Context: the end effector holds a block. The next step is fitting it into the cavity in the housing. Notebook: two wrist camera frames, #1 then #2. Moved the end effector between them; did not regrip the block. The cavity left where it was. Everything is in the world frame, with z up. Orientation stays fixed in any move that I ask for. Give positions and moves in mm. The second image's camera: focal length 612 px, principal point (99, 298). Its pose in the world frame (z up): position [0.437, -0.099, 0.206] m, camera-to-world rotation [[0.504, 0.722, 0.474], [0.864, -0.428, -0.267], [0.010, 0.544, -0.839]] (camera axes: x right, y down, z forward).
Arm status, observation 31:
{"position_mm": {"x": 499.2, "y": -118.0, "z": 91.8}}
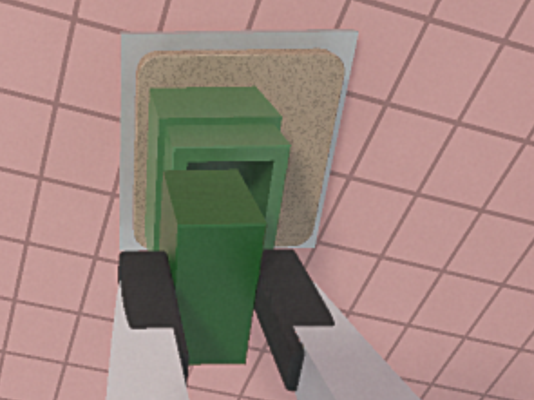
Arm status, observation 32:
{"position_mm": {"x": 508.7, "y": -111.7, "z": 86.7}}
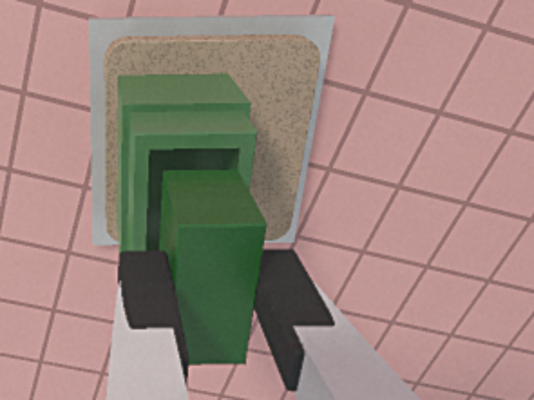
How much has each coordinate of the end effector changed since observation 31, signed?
{"x": 9.5, "y": 6.3, "z": -5.1}
